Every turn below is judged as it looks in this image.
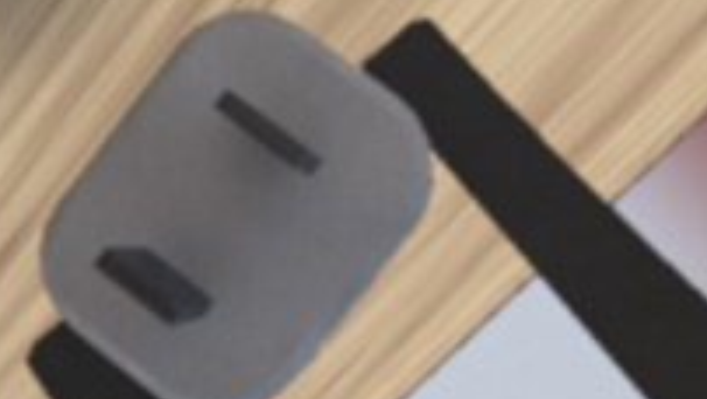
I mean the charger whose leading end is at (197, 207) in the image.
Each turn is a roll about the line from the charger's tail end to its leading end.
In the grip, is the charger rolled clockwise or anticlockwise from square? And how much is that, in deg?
Anticlockwise, 13 degrees
